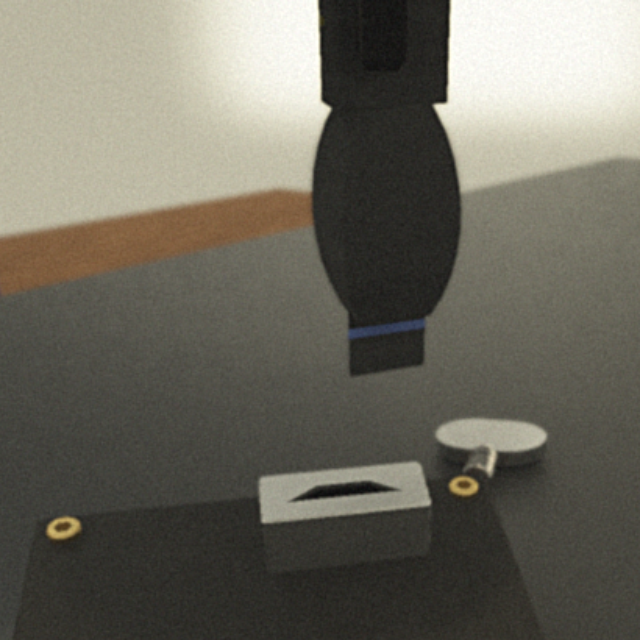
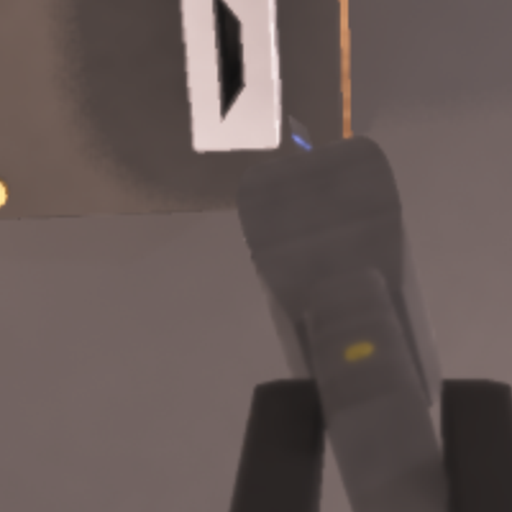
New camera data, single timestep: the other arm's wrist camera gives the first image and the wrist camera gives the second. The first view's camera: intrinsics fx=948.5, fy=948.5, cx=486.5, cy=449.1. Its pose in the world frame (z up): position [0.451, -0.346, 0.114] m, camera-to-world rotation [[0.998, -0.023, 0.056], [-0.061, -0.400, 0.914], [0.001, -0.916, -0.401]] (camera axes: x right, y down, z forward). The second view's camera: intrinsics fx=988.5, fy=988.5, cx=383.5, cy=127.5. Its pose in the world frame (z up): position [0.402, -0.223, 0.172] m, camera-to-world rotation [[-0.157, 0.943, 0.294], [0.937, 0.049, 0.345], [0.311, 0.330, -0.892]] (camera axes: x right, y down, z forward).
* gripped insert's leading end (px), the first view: [385, 369]
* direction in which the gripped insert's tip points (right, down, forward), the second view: [-0.18, -0.36, 0.91]
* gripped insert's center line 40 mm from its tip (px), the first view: [385, 131]
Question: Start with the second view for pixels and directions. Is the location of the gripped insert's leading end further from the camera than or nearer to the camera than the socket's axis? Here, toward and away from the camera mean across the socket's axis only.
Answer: further
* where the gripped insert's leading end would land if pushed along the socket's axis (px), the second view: [308, 113]
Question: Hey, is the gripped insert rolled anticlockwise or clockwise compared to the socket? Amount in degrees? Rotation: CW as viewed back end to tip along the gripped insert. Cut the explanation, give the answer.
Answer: anticlockwise, 13 deg
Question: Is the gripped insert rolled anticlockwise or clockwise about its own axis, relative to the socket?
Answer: anticlockwise
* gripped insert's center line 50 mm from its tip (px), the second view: [376, 408]
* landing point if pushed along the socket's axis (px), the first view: [386, 448]
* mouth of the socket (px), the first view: [344, 489]
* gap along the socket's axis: 17.3 mm
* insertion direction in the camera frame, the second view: [-0.07, -0.35, 0.93]
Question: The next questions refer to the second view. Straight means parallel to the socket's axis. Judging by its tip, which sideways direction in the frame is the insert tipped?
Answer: Left
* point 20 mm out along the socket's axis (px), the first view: [340, 393]
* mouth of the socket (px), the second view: [229, 54]
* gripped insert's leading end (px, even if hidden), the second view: [308, 159]
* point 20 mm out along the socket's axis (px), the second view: [217, 102]
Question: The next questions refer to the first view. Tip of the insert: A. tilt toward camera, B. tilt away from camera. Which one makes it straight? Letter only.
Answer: B
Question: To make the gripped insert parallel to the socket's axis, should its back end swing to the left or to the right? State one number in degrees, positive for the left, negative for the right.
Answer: 1
